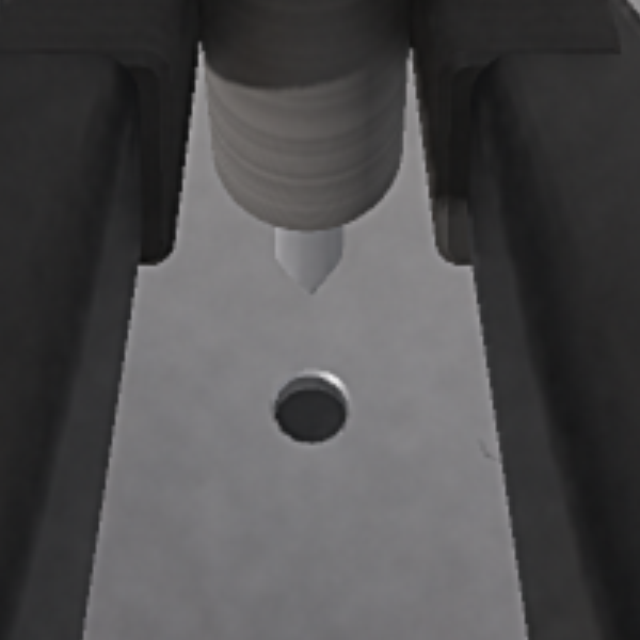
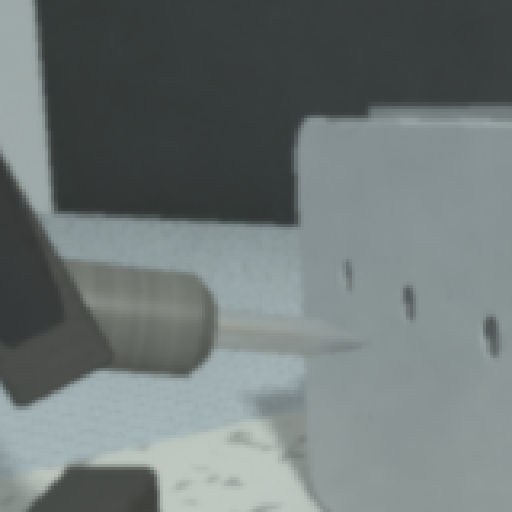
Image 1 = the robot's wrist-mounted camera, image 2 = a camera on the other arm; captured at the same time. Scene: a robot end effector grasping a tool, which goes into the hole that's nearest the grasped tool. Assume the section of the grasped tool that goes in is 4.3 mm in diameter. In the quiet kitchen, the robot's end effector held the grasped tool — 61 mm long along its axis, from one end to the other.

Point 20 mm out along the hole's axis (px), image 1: (311, 235)
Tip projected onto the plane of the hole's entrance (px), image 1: (309, 413)
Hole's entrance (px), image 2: (490, 337)
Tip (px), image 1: (309, 290)
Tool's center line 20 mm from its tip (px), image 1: (307, 143)
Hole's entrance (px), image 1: (311, 406)
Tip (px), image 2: (369, 343)
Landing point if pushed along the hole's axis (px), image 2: (490, 332)
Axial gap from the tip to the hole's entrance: 14.9 mm
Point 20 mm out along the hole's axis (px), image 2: (325, 352)
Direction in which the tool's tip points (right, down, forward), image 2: [0.91, 0.08, 0.41]

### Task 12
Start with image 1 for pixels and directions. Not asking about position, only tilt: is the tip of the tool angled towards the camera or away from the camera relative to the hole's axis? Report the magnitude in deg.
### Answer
10.5 degrees away

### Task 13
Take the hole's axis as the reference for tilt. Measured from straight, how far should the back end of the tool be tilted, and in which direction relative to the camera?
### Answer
10.5°, away from the camera

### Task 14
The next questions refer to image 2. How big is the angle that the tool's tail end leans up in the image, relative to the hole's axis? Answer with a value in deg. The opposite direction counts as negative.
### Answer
10.1

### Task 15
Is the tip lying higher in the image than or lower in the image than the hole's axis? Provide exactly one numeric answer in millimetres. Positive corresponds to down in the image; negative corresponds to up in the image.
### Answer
-0.6
